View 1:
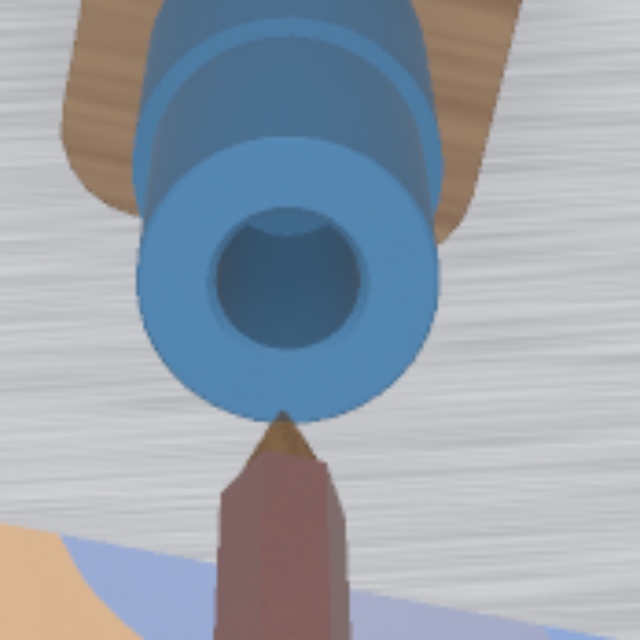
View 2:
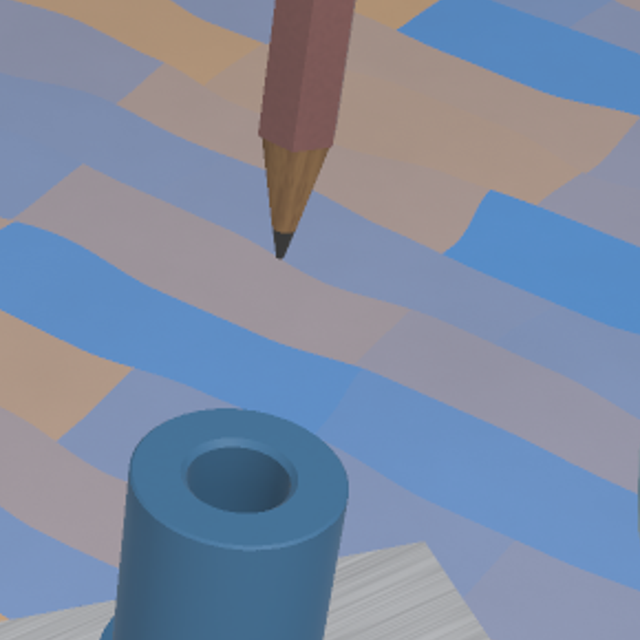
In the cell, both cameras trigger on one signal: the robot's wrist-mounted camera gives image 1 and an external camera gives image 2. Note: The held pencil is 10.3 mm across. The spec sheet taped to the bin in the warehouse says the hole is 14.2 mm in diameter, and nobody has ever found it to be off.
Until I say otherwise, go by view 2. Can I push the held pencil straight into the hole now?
Yes. It's lined up and straight, so push it straight in.
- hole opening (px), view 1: (287, 285)
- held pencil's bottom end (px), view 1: (283, 416)
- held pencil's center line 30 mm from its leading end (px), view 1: (283, 570)
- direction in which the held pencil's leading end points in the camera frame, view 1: [0.00, -0.44, 0.90]
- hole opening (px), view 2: (239, 474)
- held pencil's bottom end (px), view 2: (280, 256)
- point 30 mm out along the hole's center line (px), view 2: (264, 291)
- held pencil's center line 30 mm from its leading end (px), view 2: (310, 42)
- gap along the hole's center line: 36.1 mm
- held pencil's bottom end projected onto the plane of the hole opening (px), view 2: (248, 480)
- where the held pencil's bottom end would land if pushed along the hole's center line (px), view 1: (283, 270)

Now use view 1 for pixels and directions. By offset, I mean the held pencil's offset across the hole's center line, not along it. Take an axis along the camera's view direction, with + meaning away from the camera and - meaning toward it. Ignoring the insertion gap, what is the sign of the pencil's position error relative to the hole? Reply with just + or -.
-

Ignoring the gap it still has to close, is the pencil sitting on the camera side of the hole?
Yes
